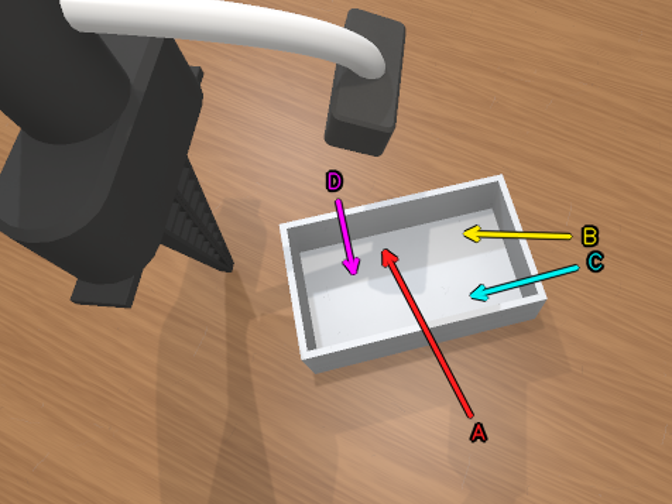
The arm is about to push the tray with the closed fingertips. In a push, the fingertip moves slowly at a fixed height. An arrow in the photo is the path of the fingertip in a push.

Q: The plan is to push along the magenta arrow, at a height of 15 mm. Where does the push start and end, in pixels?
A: From (338, 201) to (353, 272)

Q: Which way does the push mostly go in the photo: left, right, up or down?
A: down

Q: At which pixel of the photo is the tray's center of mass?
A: (410, 275)

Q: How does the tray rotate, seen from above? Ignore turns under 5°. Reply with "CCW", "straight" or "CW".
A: CCW
